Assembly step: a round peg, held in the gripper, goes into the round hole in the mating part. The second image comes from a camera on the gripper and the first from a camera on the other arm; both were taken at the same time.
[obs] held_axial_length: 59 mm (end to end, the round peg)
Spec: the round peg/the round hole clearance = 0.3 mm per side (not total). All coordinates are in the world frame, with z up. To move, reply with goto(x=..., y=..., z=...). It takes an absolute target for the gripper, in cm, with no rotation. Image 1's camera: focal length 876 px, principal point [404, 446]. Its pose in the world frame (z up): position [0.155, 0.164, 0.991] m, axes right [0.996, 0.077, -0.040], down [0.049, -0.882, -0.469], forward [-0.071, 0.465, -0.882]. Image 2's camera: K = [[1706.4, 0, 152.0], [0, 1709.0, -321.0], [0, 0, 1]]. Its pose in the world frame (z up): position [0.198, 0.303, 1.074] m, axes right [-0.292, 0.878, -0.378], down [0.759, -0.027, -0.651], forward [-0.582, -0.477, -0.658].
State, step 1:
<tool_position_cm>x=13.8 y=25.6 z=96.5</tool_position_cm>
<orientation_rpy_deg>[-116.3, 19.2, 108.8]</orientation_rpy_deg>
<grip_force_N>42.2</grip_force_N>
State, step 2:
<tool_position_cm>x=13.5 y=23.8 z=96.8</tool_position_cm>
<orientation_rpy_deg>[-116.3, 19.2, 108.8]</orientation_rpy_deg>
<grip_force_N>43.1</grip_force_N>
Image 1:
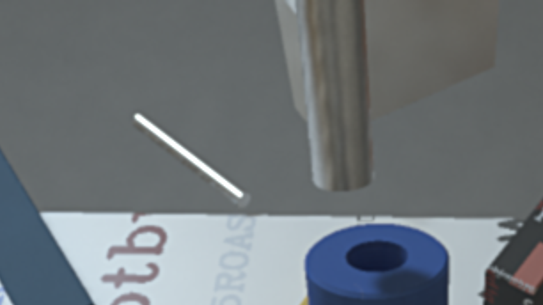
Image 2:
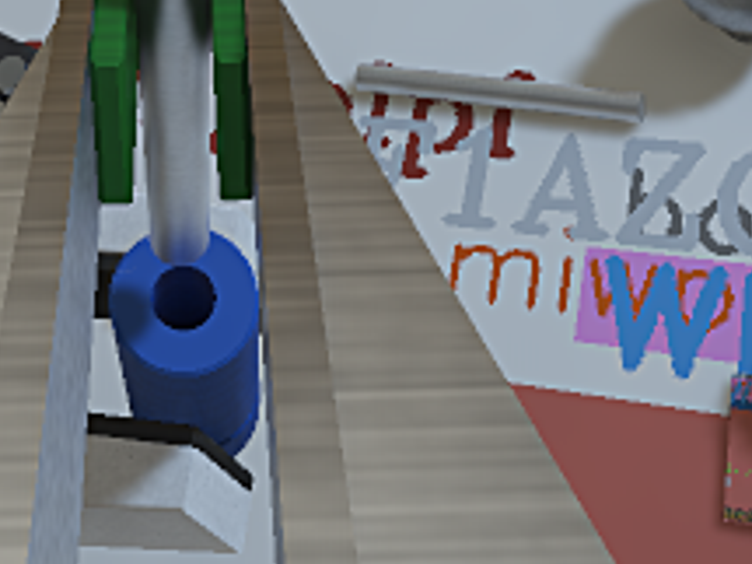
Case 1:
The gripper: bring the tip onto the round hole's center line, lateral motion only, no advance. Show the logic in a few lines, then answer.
Now at x=13.5 y=23.8 z=96.8
Move by x=0.3 y=0.1 z=0.0
x: 13.5 + 0.3 = 13.8
y: 23.8 + 0.1 = 23.9
z: 96.8 + 0.0 = 96.8
Answer: goto(x=13.8, y=23.9, z=96.8)

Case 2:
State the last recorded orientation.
[-116.3, 19.2, 108.8]

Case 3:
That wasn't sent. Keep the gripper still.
goto(x=13.5, y=23.8, z=96.8)

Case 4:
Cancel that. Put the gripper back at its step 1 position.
goto(x=13.8, y=25.6, z=96.5)
